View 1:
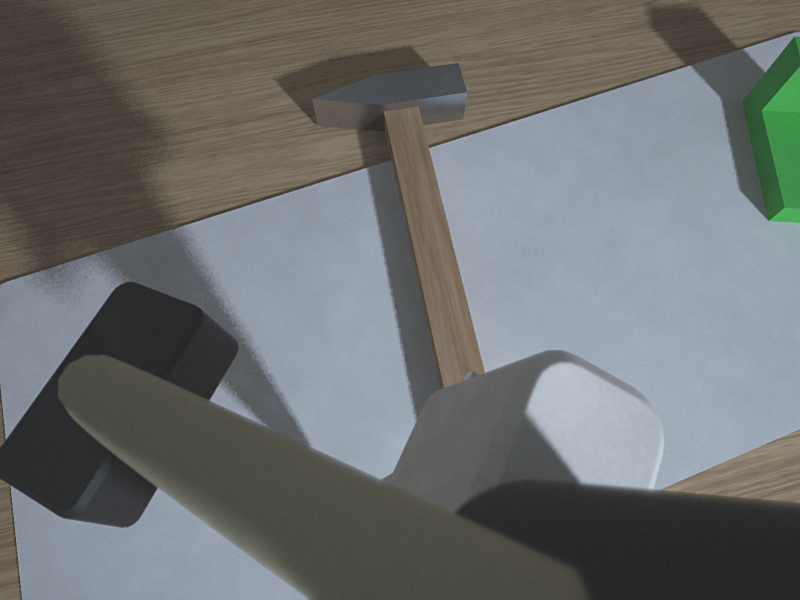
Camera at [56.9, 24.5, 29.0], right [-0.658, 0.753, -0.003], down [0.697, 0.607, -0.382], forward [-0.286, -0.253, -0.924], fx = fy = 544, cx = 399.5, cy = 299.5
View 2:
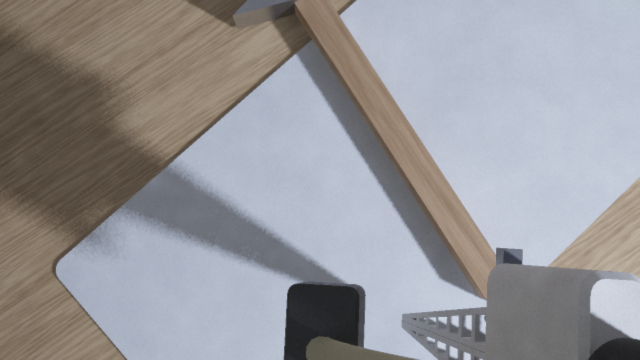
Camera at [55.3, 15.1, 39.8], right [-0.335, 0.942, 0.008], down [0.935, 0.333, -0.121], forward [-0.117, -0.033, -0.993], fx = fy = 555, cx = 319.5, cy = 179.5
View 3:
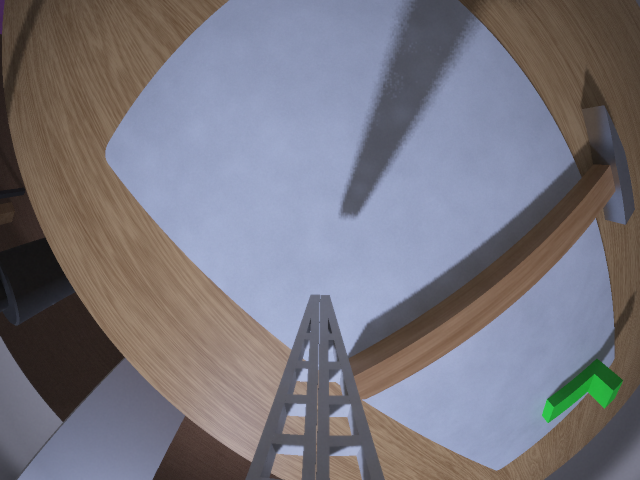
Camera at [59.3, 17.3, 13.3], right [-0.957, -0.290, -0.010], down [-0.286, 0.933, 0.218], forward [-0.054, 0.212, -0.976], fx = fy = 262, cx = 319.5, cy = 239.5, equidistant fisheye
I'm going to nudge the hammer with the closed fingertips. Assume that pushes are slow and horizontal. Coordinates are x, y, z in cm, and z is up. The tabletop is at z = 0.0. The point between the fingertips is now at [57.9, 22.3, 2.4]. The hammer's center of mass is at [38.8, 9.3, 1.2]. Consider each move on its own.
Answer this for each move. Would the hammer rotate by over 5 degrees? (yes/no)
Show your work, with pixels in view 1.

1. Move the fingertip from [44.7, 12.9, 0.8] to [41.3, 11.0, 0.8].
Center of mass: [407, 125]
Path: [389, 220] to [402, 168]
Looking along the push, its line passes 0.3 cm right of the center of mass.
The fingertip meets that side 68° from head-on, so it slides along it, and the force ends up right of the center of mass.
That turns it counterclockwise.
Answer: yes

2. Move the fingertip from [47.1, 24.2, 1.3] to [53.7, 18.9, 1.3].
Center of mass: [407, 125]
Path: [520, 369] to [360, 398]
Looking along the push, its line passes 16.8 cm left of the center of mass.
Pushing on the left turns it clockwise.
Answer: yes

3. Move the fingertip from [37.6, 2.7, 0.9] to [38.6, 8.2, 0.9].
Center of mass: [407, 125]
Path: [345, 66] to [397, 118]
The line of the push goes through the center of mass.
That leaves almost no lever to turn it.
Answer: no
